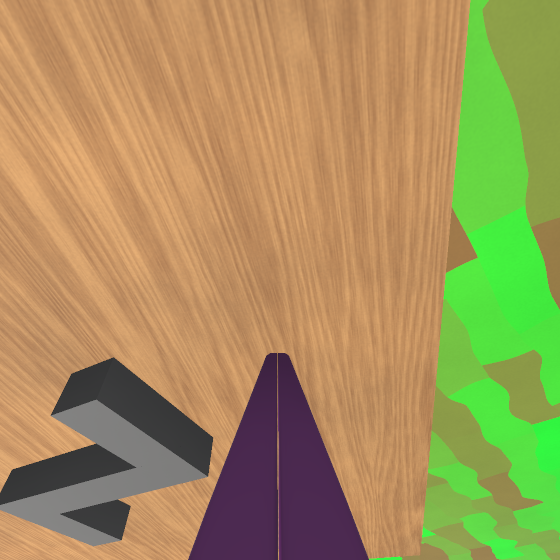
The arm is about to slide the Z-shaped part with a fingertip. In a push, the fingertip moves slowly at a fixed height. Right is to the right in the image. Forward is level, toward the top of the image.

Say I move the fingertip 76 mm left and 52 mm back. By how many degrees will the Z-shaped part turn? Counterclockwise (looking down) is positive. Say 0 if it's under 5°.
12
